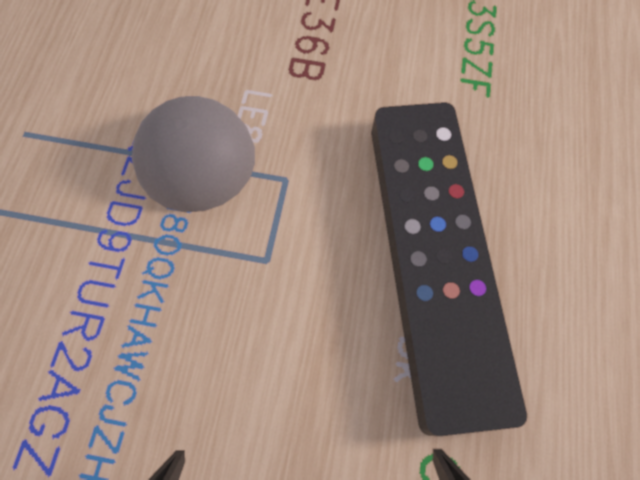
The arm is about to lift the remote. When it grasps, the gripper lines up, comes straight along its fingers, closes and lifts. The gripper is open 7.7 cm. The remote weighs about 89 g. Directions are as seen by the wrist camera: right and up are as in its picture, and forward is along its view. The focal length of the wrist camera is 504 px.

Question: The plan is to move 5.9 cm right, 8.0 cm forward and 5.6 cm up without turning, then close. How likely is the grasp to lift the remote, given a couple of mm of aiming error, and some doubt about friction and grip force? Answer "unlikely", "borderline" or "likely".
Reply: likely

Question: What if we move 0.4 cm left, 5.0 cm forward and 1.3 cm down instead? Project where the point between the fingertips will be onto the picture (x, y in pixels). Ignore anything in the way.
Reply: (301, 433)
